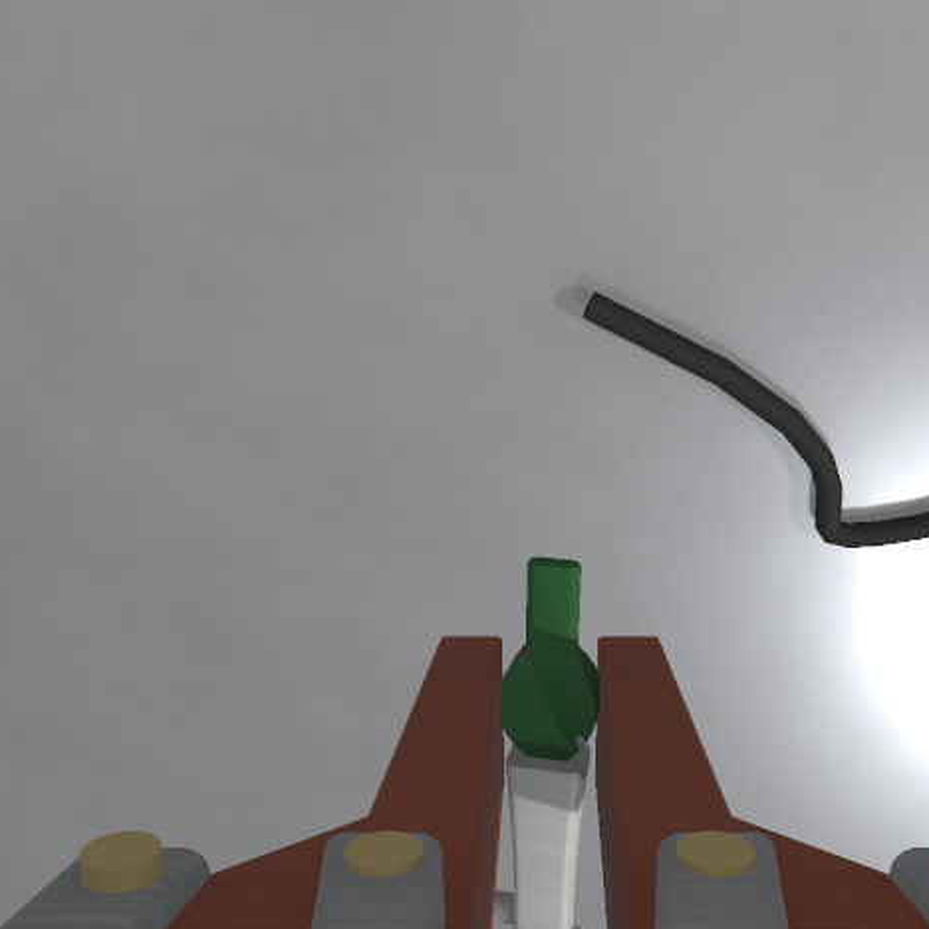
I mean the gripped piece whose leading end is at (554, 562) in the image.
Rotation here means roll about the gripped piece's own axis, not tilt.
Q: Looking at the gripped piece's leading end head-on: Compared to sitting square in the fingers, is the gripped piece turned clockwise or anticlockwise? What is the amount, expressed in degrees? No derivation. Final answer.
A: Clockwise, 12 degrees
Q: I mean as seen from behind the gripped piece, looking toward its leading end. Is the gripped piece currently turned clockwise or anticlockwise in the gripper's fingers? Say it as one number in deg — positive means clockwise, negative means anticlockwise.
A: -12
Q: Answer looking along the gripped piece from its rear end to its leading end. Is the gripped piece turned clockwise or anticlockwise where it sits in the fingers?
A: Anticlockwise
